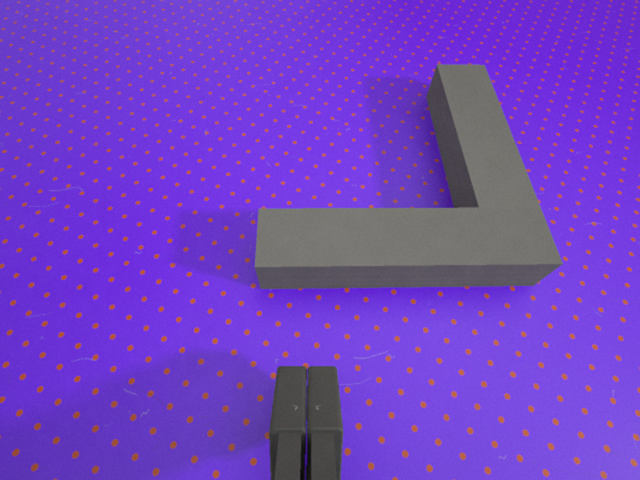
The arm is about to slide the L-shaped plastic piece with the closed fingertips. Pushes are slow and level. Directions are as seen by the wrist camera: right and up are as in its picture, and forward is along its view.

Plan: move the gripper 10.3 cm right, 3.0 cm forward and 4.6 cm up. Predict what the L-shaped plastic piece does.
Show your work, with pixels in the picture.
The push goes from [306, 393] to [546, 258].
In the picture, it goes mostly right.
The center of mass is at [436, 196].
The push's line passes below the center of mass.
Pushing right, below the center of mass, turns it counterclockwise.
Answer: It slides, and turns counterclockwise by about 10° (seen from above).

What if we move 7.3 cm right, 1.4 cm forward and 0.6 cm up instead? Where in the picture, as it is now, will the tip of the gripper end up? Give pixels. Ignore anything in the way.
[493, 361]

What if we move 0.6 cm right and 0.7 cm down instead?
[322, 412]

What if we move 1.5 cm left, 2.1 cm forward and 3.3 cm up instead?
[272, 289]
